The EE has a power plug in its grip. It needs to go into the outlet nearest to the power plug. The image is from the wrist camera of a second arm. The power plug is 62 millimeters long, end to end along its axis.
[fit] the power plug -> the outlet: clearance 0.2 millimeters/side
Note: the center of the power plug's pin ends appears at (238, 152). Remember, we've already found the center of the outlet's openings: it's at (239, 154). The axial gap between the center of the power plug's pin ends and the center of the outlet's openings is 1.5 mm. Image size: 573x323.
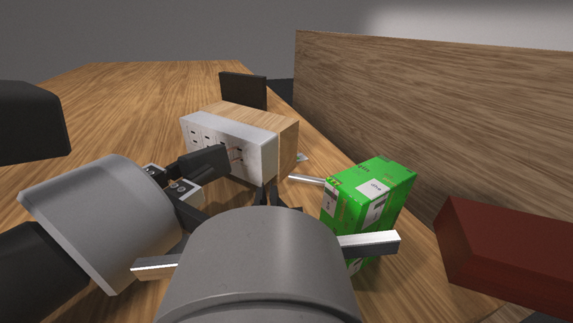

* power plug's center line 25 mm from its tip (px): (219, 160)
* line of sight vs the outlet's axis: 53°
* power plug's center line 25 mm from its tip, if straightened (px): (221, 162)
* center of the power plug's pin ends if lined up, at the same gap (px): (238, 155)
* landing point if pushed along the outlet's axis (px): (239, 151)
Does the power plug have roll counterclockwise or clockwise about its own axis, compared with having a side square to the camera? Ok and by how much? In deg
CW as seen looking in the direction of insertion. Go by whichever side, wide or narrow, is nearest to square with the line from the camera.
Unclear from this view: probably between 30° clockwise and 0°. A closer look or another angle would help.
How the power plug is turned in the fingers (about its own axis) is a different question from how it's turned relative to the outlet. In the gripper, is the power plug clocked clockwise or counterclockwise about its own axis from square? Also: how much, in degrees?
Can't tell exactly from this view: somewhere between 3° clockwise and 27° counterclockwise. I'd look again from closer, or from another side.
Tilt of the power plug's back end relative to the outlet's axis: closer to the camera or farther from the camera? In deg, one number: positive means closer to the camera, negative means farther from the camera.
-1
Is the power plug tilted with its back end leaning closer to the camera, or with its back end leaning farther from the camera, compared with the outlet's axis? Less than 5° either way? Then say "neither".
neither
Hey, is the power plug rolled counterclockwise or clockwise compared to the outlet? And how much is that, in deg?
Can't tell exactly from this view: somewhere between 7° clockwise and 22° counterclockwise. I'd look again from closer, or from another side.
